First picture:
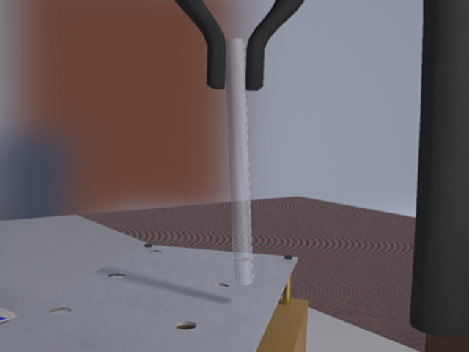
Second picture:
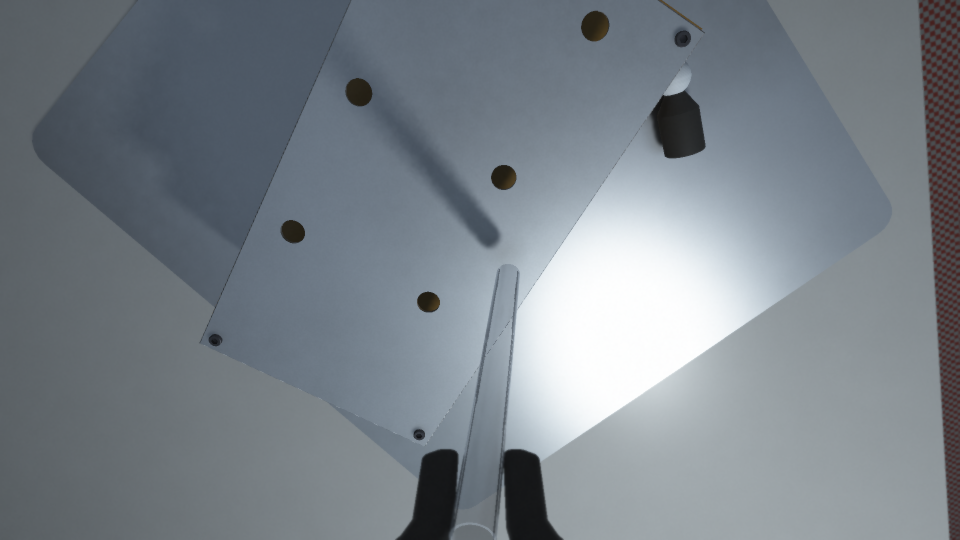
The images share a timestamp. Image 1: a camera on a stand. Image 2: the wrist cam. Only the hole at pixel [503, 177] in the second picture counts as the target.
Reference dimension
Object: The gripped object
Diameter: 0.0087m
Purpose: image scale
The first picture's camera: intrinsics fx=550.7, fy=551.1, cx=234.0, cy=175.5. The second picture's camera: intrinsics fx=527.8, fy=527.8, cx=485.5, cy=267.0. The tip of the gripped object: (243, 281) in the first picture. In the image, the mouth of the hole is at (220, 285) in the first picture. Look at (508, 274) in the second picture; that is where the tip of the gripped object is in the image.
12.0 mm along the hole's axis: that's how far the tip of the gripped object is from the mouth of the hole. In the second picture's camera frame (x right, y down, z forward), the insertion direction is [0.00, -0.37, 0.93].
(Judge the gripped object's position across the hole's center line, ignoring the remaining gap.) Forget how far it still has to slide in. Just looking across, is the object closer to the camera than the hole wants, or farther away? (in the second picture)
farther away
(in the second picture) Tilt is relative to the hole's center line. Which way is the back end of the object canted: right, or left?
It's canted left.
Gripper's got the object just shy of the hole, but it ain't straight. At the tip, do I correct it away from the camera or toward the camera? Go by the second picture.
Away
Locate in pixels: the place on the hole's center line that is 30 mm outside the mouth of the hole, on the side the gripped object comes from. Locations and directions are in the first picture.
(221, 229)
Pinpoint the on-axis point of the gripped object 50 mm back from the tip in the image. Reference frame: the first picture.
(239, 175)
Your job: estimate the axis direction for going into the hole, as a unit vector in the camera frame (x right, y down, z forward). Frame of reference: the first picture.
[-0.03, 0.99, 0.10]
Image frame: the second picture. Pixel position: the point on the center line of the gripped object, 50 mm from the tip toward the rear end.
(497, 351)
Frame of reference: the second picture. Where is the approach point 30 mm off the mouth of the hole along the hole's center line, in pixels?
(506, 197)
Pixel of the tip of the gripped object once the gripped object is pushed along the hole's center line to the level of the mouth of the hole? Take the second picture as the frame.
(506, 262)
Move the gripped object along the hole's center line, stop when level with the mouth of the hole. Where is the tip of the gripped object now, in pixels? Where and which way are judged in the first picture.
(243, 306)
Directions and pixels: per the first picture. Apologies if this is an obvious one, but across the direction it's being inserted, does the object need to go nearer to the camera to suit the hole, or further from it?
further
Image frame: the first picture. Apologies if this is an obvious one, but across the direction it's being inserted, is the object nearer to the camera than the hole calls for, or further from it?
nearer
